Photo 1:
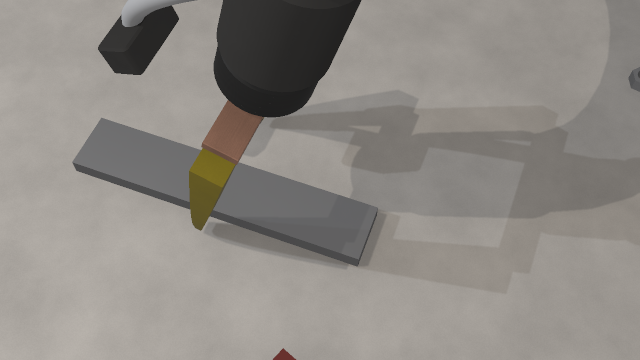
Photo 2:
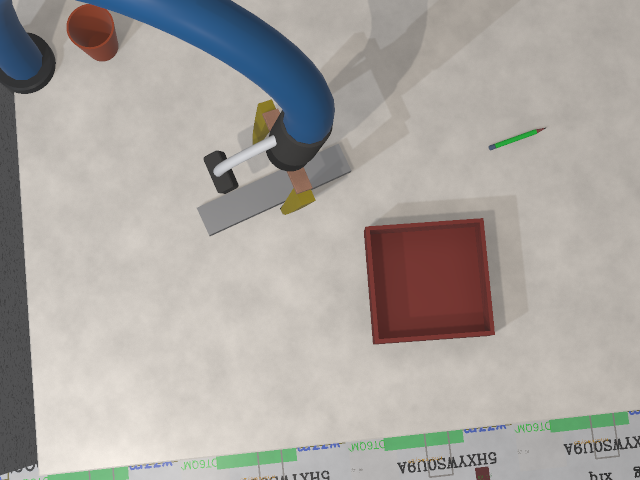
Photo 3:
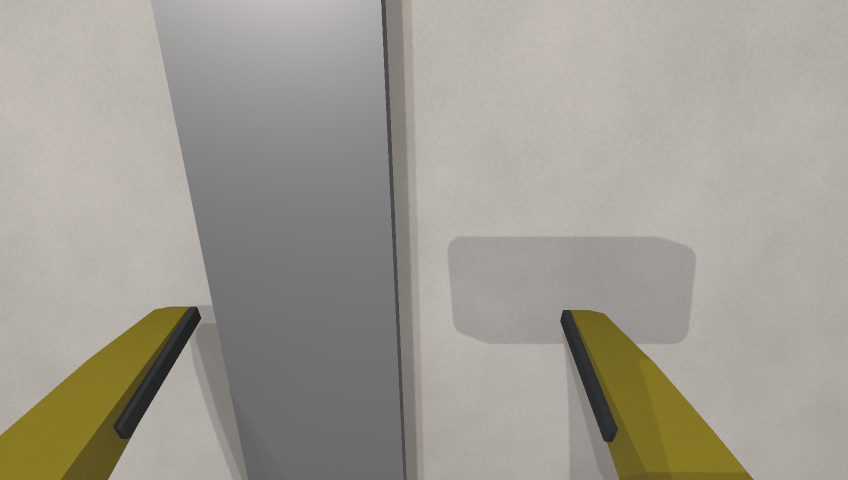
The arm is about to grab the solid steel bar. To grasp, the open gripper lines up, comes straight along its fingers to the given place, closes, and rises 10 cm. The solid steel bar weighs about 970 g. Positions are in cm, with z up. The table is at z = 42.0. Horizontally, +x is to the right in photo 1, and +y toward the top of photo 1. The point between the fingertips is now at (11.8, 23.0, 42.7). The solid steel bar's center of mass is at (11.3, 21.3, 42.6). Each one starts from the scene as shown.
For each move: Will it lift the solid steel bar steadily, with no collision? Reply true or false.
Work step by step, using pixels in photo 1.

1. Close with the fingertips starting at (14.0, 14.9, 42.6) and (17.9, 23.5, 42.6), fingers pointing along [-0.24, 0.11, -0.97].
Open fingertips: (255, 266) and (312, 164)
Their height above the table: 0.6 cm
Way in: clear.
The fingers overlap it by 0.7 cm from their tips.
Width at the pads: 4.4 cm
Once gripped, the pads press on it head-on.
Weight: about 970 g
Center of mass: (223, 188)
That's more twist than the pads can resist.
Answer: false

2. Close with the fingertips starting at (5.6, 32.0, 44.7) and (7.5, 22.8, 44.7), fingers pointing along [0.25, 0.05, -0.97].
Open fingertips: (159, 60) and (171, 156)
Their height above the table: 2.7 cm
Way in: clear.
Between the pads: nothing. They close 1.4 cm short of it.
Answer: false

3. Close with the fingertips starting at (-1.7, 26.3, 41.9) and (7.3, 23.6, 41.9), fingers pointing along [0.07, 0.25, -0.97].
Open fingertips: (64, 138) and (174, 168)
Their height above the table: -0.1 cm
Way in: a finger hits the solid steel bar at (170, 164).
Answer: false

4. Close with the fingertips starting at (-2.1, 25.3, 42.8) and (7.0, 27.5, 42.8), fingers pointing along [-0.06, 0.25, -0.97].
Open fingertips: (53, 141) and (175, 120)
Their height above the table: 0.8 cm
Way in: clear.
The fingers overlap it by 0.5 cm from their tips.
They meet a corner or a slope.
That's too steep for friction to hold.
Answer: false

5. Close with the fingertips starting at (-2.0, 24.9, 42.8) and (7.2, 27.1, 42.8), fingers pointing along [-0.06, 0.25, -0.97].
Open fingertips: (54, 145) and (175, 123)
Their height above the table: 0.8 cm
Way in: clear.
The fingers overlap it by 0.4 cm from their tips.
They meet a corner or a slope.
That's too steep for friction to hold.
Answer: false
